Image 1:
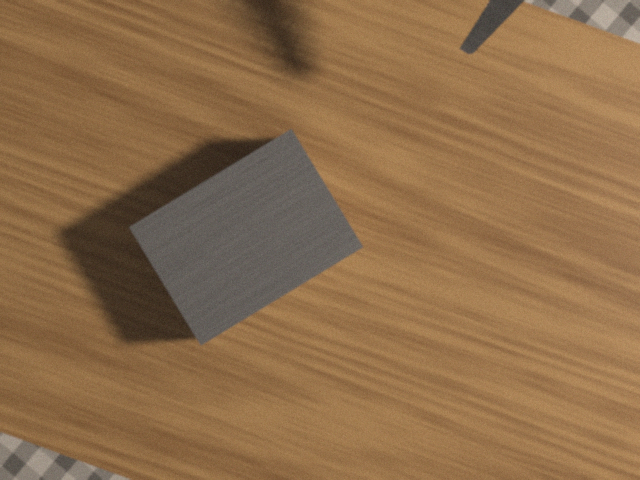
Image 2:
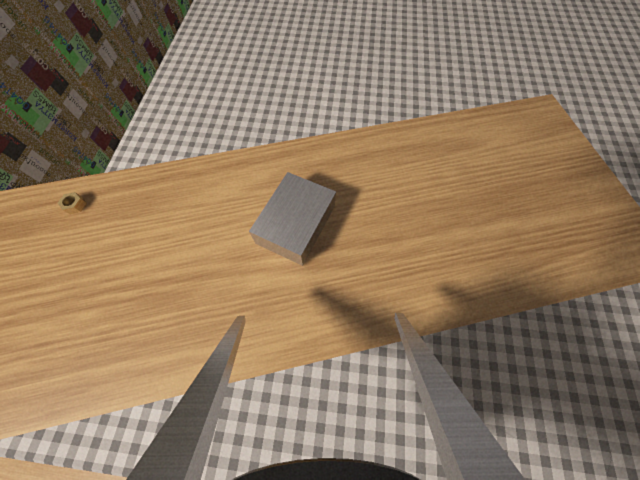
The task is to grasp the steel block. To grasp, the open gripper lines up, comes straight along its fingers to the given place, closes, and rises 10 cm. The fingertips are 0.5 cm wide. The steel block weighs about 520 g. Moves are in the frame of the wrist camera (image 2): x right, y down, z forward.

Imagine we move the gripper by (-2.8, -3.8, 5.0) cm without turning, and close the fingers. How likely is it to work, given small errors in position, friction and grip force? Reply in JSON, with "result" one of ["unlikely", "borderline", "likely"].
{"result": "unlikely"}

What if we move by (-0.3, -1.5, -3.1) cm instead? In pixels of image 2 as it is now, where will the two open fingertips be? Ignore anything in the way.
(223, 305) and (405, 302)

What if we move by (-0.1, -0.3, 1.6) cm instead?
(250, 306) and (387, 304)

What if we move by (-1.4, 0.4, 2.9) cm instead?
(236, 312) and (364, 310)

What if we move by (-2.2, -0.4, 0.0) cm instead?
(208, 311) and (358, 308)

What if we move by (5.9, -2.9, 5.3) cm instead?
(336, 263) and (451, 261)

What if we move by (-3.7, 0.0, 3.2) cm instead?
(205, 306) and (331, 303)

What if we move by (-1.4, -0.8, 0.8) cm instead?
(226, 302) and (369, 299)
